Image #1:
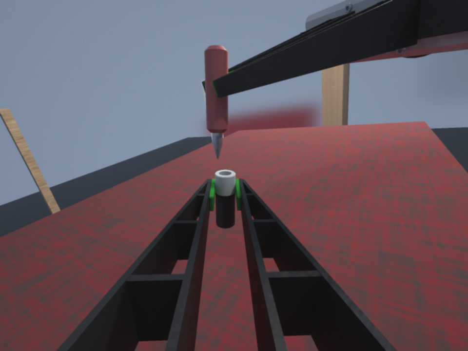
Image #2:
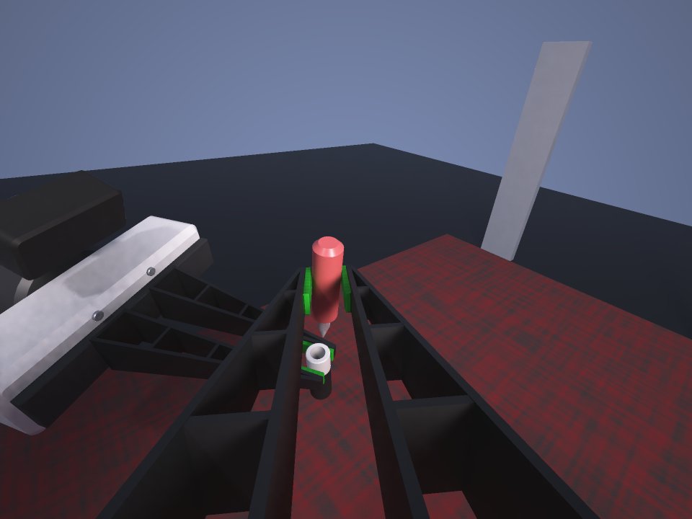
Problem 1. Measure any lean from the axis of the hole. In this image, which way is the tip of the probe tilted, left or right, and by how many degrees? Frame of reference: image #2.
Left, 4.3 degrees
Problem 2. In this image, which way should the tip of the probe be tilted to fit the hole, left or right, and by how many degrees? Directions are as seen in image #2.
Right, 4.3 degrees
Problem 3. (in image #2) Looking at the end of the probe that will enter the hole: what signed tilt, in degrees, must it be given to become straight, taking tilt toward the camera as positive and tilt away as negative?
2.0°
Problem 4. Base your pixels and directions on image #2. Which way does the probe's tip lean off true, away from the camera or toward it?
Away
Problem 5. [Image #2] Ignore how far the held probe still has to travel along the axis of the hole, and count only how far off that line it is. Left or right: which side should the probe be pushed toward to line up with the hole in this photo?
left
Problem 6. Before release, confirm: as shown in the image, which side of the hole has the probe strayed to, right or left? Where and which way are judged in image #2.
Right
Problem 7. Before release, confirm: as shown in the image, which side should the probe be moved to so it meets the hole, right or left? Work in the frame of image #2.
Left
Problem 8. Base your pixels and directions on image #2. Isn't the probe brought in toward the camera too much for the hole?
No
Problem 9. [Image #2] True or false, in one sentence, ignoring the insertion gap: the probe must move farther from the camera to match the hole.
False, it must not move farther from the camera.
